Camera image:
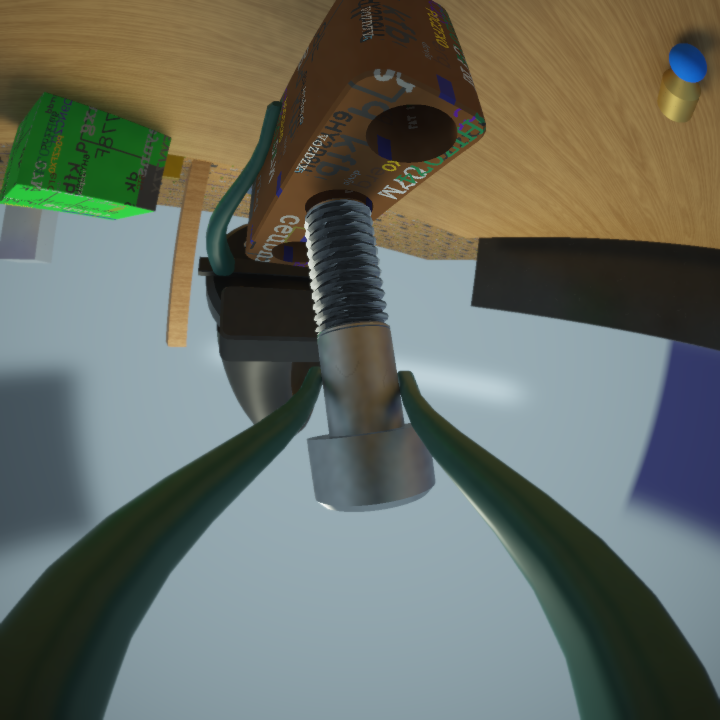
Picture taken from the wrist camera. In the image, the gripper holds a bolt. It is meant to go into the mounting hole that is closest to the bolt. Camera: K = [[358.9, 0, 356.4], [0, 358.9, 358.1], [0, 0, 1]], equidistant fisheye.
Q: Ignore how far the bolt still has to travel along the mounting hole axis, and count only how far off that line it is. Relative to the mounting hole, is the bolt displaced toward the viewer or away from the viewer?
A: Toward the viewer
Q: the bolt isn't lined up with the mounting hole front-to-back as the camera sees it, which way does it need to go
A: back, away from the camera
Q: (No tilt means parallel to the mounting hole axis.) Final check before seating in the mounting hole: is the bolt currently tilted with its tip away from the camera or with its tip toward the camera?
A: It is tilted with its tip 2° away from the camera.
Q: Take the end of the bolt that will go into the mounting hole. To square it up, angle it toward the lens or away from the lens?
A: Toward the lens
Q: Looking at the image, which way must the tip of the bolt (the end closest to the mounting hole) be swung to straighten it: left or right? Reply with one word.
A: right
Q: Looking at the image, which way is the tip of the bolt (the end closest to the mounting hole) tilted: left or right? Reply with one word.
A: left
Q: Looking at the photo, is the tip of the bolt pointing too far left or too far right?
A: It's pointing too far left.
